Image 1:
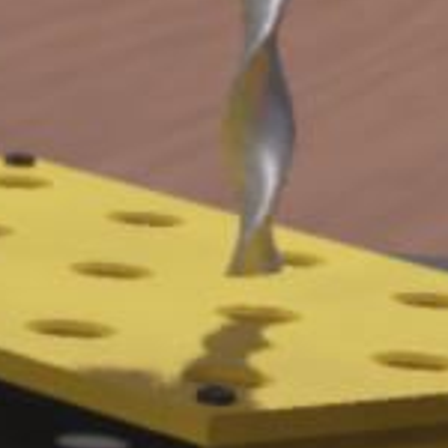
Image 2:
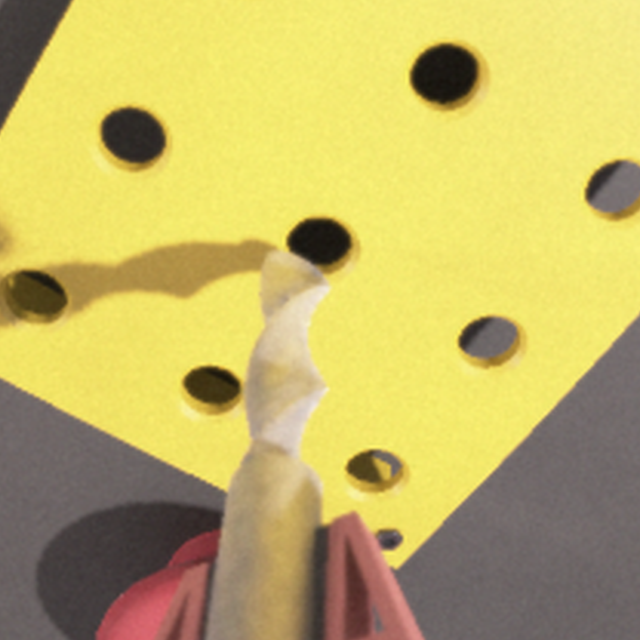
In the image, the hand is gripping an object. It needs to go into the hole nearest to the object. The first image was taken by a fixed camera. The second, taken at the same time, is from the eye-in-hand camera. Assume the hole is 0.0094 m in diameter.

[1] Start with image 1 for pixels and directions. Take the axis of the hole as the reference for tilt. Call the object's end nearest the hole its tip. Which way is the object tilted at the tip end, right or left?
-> Right
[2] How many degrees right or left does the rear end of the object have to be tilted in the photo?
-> 3° right.
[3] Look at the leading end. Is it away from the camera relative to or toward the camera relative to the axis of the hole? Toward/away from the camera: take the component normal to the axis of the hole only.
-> Toward
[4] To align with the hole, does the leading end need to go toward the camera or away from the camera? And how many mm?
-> 2.8 mm away
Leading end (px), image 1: (254, 273)
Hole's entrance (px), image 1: (258, 314)
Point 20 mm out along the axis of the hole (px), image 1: (271, 155)
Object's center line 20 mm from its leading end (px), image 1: (258, 112)
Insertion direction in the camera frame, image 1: [-0.09, 0.97, 0.20]
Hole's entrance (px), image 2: (319, 250)
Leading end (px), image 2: (296, 271)
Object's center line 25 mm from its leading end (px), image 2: (286, 377)
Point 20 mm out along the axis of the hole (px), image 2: (319, 333)
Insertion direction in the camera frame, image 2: [-0.01, -0.46, 0.89]
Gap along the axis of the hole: 5.6 mm
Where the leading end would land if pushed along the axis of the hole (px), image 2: (297, 250)
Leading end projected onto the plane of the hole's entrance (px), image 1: (250, 317)
